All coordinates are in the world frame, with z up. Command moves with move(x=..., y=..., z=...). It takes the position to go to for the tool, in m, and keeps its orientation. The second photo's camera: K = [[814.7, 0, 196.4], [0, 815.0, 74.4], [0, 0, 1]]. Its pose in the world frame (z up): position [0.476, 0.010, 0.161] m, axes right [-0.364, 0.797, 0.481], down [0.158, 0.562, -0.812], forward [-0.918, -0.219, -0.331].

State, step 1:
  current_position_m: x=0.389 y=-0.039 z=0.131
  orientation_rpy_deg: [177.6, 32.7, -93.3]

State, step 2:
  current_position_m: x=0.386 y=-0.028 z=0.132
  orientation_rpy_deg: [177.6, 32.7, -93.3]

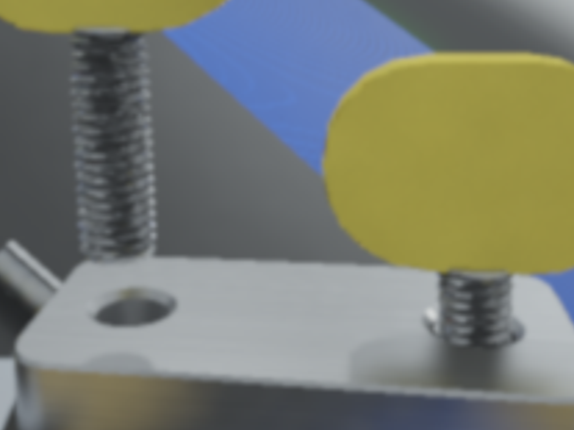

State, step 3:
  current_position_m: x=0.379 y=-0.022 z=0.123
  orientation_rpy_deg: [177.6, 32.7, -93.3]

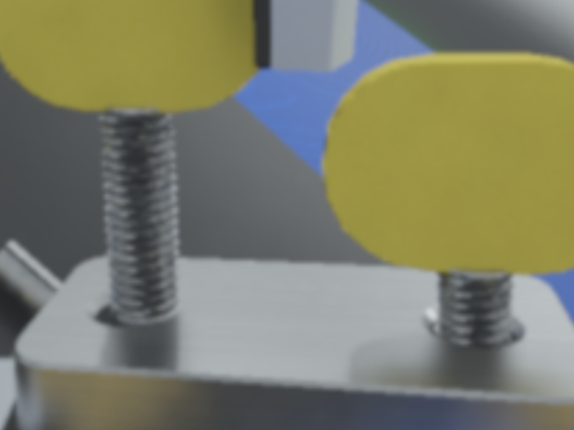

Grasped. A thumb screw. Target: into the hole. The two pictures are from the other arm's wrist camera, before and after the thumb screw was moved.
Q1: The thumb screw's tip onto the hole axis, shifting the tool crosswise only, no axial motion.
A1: move(x=0.378, y=-0.024, z=0.122)

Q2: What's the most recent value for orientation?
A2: [177.6, 32.7, -93.3]

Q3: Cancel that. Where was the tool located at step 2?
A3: x=0.386 y=-0.028 z=0.132

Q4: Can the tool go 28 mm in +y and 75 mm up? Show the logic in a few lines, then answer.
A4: Now at x=0.379 y=-0.022 z=0.123
Move by x=0.000 y=0.028 z=0.075
x: 0.379 + 0.000 = 0.379
y: -0.022 + 0.028 = 0.006
z: 0.123 + 0.075 = 0.198
Answer: move(x=0.379, y=0.006, z=0.198)
